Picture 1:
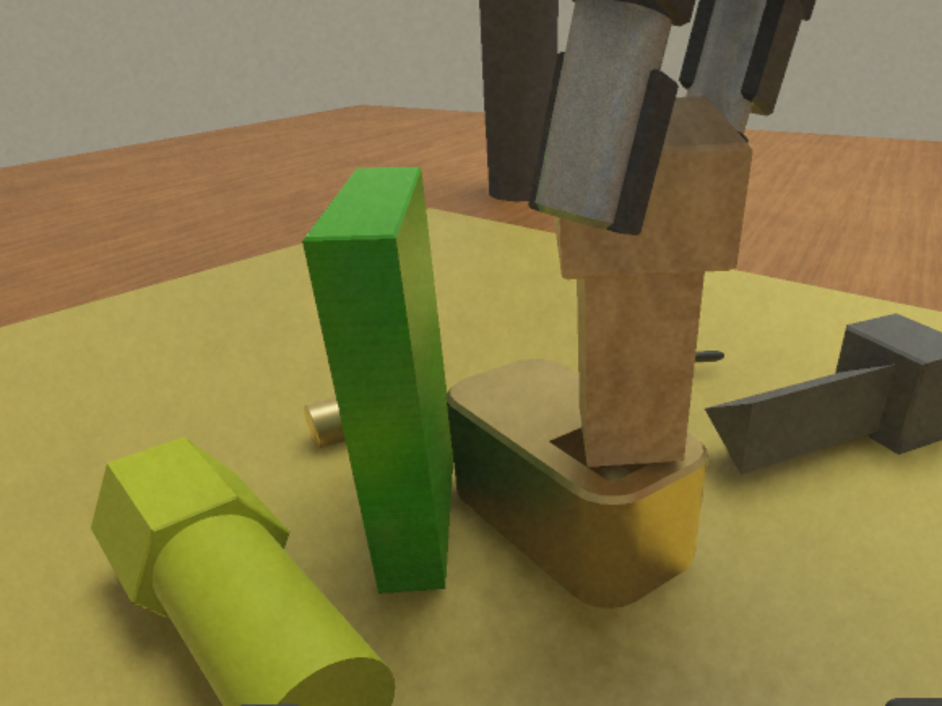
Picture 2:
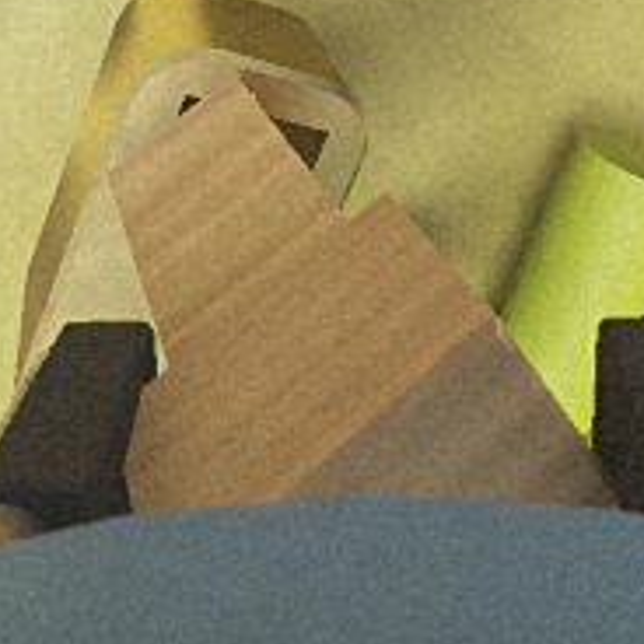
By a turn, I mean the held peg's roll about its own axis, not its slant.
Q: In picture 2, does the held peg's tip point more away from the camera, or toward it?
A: Away
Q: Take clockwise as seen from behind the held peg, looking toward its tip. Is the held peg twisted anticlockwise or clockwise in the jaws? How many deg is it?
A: Anticlockwise, 31 deg
